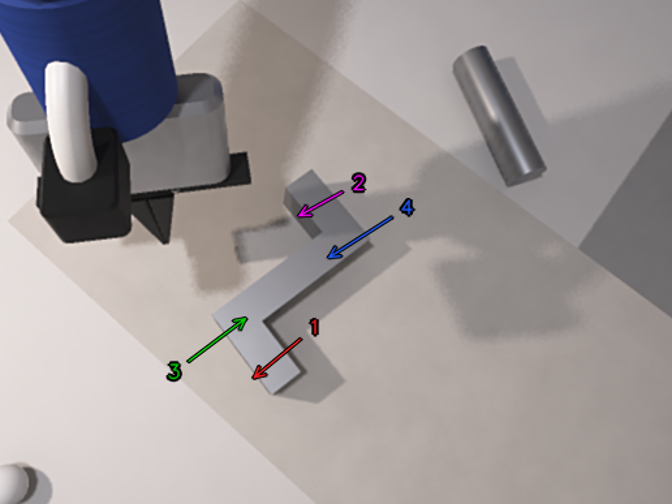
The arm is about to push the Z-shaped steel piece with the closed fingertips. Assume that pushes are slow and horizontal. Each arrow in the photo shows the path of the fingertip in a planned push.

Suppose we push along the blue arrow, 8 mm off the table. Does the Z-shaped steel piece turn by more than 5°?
No.
